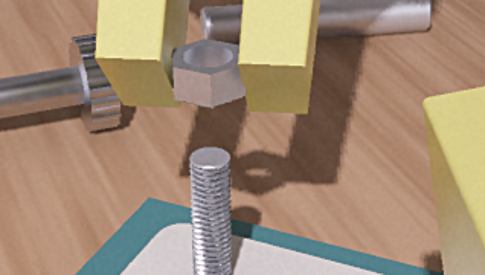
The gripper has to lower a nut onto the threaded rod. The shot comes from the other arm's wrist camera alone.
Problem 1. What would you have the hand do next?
It's lined up and straight, so push it straight on.
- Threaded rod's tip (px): [209, 156]
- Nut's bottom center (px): [208, 89]
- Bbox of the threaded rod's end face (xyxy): [189, 146, 230, 167]
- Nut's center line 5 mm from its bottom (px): [207, 56]
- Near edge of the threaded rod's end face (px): [210, 167]
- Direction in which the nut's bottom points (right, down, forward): [0.02, 0.82, 0.57]
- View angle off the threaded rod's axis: 59°
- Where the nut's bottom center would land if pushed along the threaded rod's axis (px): [210, 155]
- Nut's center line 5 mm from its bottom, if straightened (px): [207, 56]
